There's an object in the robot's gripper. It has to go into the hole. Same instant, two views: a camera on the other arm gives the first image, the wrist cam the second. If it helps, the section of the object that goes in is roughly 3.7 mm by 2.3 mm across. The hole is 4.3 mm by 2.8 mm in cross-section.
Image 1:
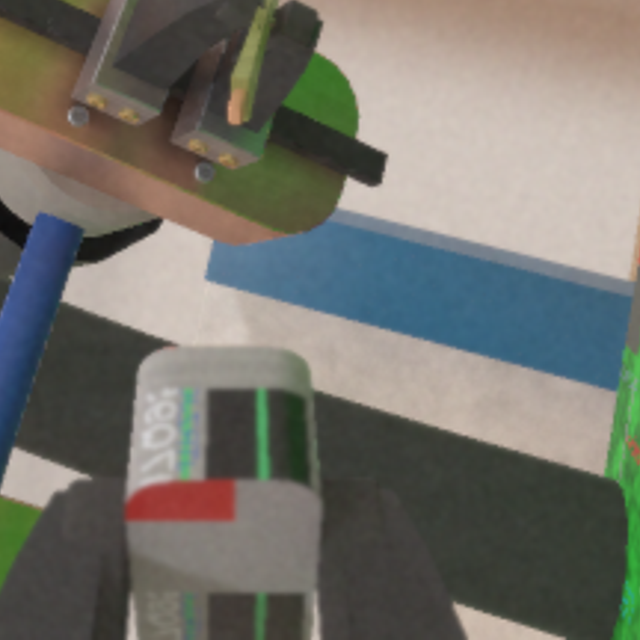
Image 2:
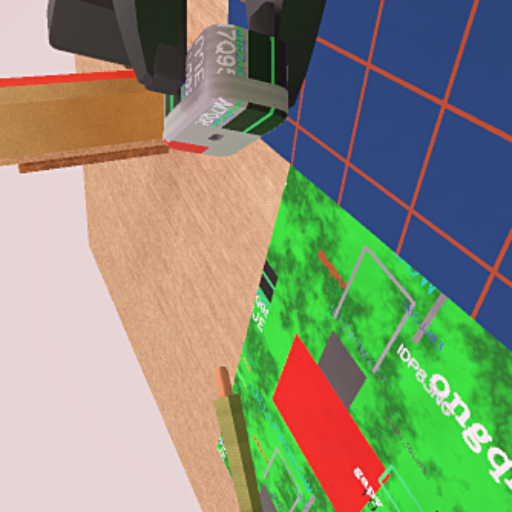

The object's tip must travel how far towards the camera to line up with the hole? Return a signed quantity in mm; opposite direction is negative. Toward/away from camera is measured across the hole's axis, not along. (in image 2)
1.3
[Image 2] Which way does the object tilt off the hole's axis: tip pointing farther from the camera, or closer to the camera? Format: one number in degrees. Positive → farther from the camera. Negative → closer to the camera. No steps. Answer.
9
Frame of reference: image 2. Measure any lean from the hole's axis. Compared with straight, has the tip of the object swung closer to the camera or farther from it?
farther
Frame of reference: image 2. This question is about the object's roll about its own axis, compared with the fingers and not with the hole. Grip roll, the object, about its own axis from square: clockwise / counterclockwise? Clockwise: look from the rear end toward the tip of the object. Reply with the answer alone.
Clockwise
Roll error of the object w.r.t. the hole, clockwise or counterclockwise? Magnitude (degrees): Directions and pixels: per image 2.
Hard to tell from this view: somewhere between 23 deg clockwise and 8 deg counterclockwise. A closer look or another angle would help.
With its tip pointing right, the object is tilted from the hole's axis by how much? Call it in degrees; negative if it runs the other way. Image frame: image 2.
-12
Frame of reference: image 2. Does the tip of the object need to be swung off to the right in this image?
Yes.
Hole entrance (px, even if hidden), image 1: (224, 417)
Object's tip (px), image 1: (234, 117)
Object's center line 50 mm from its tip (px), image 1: (267, 8)
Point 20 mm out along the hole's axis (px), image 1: (225, 281)
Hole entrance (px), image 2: (216, 137)
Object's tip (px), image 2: (219, 367)
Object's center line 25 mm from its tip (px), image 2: (245, 483)
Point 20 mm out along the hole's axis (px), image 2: (216, 223)
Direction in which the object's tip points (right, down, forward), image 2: [-0.23, -0.95, 0.22]
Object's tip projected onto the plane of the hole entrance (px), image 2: (220, 139)
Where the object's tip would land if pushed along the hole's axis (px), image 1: (235, 412)
